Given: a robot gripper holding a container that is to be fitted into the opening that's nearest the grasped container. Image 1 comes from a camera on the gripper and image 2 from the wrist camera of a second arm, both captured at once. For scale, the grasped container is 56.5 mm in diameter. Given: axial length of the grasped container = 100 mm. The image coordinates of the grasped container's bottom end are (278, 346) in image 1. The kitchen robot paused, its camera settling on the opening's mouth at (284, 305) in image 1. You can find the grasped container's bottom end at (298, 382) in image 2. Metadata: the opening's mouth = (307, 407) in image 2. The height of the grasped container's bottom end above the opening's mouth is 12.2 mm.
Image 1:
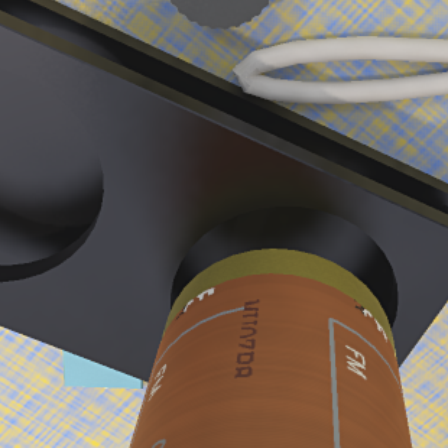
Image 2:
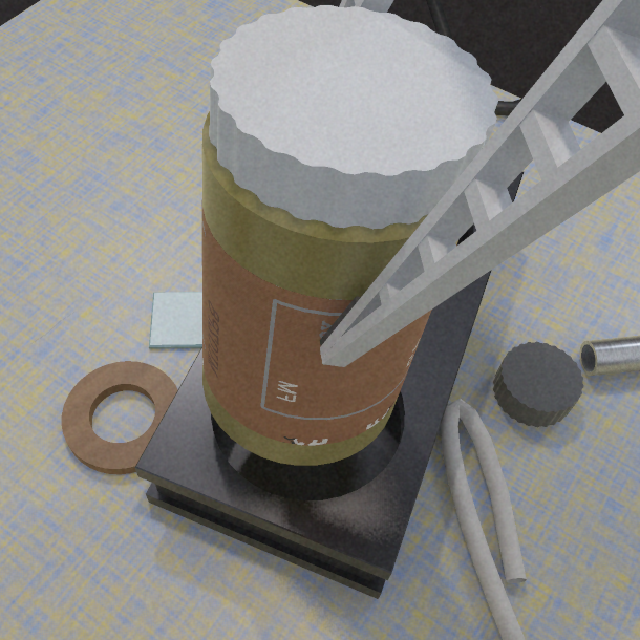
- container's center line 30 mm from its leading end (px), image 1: (272, 432)
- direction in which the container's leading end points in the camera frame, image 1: [0.07, -0.31, 0.95]
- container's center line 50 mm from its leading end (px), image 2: (320, 266)
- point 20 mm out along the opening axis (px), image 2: (310, 375)
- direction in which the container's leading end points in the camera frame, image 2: [-0.08, 0.61, 0.79]
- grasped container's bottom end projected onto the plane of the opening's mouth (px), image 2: (297, 402)
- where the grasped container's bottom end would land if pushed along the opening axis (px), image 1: (275, 314)

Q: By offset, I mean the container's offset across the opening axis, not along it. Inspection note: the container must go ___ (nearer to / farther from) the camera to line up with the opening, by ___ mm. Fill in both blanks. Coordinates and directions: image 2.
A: Nearer to, 1.6 mm

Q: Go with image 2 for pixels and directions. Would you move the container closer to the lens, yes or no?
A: Yes

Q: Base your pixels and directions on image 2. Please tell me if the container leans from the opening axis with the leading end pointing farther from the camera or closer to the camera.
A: closer

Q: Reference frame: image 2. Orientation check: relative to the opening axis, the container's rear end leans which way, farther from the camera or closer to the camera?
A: farther

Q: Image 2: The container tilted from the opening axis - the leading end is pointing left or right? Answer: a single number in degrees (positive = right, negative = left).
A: -4

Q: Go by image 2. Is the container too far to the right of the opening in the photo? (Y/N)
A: N
